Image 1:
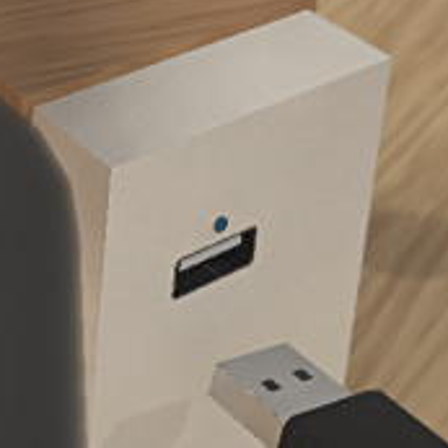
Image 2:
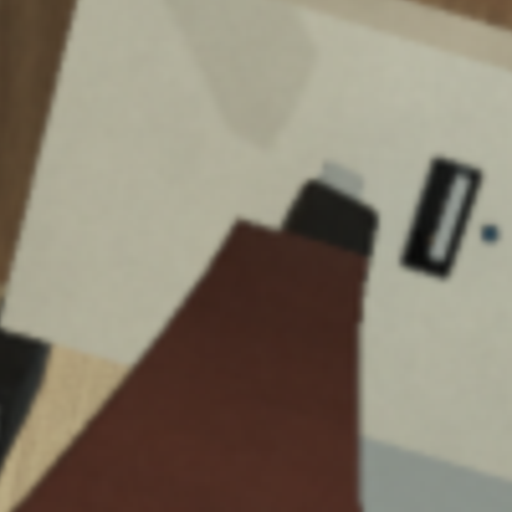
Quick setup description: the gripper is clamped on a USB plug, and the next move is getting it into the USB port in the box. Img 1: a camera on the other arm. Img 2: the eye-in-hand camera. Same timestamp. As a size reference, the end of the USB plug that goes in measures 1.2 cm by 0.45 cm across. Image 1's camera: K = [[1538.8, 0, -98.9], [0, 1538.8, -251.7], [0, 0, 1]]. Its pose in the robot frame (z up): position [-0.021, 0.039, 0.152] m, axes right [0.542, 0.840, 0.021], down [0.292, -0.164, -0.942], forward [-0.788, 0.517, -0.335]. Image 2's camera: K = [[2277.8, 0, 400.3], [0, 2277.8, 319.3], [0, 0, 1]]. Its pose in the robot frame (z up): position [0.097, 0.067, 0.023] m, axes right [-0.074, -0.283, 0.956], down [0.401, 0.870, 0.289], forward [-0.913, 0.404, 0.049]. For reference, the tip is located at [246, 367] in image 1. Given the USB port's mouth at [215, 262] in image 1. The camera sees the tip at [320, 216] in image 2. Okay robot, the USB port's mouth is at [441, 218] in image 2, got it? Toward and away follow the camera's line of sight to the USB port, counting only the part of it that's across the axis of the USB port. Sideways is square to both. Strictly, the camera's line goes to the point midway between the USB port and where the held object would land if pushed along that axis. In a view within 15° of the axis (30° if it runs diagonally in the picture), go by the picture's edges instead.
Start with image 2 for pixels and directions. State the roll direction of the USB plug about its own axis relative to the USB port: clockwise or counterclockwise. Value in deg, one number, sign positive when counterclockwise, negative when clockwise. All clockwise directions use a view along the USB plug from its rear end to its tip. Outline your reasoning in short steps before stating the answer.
Across its tip, its midline runs from [301, 206] to [340, 226]
Matched to the USB port, that would run from [299, 210] to [341, 222]
So it's rolled about 11° clockwise
So: -11
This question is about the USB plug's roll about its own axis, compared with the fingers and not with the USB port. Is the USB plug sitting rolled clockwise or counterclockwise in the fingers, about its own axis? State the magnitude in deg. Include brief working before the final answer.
Across its tip, its midline runs from [301, 206] to [340, 226]
Square in the fingers, that would run from [299, 210] to [341, 222]
So it's rolled about 11° clockwise
So: Clockwise, 11 degrees
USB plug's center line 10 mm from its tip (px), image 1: [310, 420]
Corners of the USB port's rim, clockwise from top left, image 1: [176, 262], [256, 226], [252, 262], [172, 299]
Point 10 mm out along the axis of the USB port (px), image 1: [277, 311]
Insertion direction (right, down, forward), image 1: [-0.54, -0.29, 0.79]
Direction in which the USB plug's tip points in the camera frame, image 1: [-0.54, -0.28, 0.79]
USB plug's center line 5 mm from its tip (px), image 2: [316, 234]
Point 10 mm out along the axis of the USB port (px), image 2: [435, 254]
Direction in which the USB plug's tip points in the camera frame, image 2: [0.06, -0.40, 0.91]
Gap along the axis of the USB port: 5.2 mm
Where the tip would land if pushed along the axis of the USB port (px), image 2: [325, 198]
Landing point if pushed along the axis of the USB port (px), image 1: [215, 341]
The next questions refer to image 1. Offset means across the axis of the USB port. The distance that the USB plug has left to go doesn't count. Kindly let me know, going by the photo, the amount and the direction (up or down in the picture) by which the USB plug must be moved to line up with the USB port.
Up, 7.1 mm
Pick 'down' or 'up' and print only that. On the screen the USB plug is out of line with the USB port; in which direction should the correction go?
up
